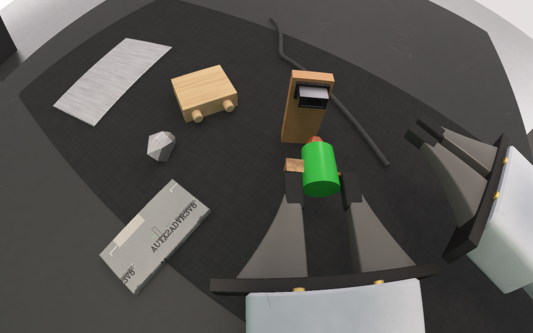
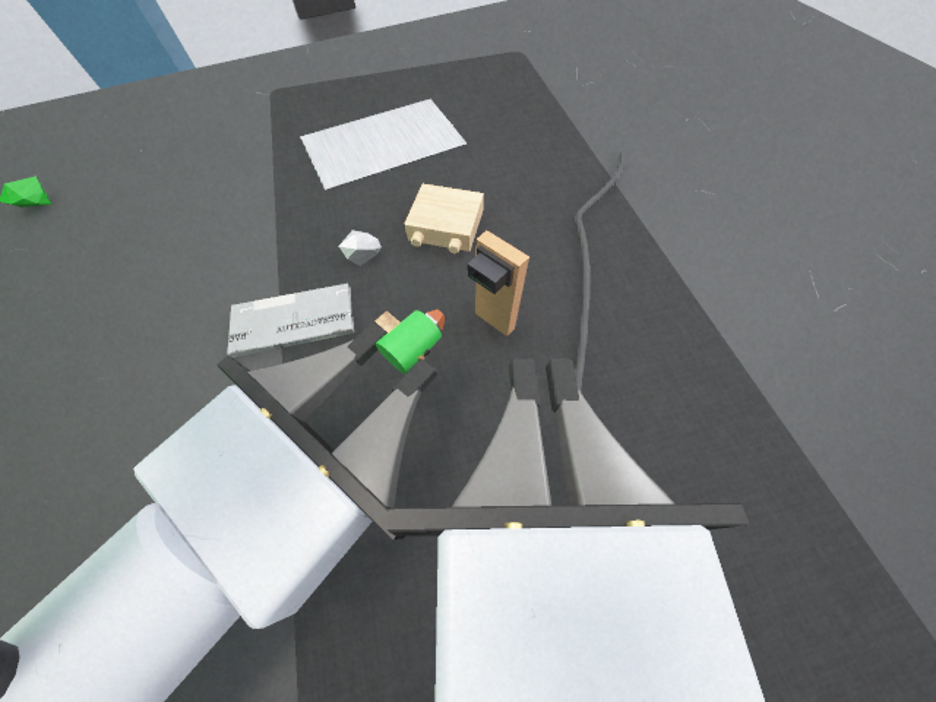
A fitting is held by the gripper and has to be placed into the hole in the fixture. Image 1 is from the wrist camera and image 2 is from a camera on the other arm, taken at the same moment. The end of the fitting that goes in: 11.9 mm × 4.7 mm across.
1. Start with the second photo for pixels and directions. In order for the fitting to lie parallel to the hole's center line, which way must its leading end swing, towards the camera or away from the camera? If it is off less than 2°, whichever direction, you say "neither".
neither
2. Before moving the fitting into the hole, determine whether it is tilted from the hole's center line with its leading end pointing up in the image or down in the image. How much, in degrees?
0°
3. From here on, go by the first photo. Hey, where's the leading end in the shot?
[315, 137]
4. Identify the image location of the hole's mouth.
[313, 103]
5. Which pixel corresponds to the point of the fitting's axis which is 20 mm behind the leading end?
[319, 168]
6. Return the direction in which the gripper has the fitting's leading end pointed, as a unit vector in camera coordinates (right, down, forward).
[0.01, -0.85, 0.53]
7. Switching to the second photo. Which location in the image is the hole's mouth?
[481, 279]
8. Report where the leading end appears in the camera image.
[440, 312]
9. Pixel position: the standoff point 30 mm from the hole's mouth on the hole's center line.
[440, 317]
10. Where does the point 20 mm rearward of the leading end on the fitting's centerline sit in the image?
[410, 340]
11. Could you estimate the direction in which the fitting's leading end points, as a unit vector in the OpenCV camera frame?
[0.66, -0.67, 0.34]
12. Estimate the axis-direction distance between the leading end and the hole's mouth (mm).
28
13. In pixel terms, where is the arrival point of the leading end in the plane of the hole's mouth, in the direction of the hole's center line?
[479, 276]
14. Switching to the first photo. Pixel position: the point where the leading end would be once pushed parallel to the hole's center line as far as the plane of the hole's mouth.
[311, 101]
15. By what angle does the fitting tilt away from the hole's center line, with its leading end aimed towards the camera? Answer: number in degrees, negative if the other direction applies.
0
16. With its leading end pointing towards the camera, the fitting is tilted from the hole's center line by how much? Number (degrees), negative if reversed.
0
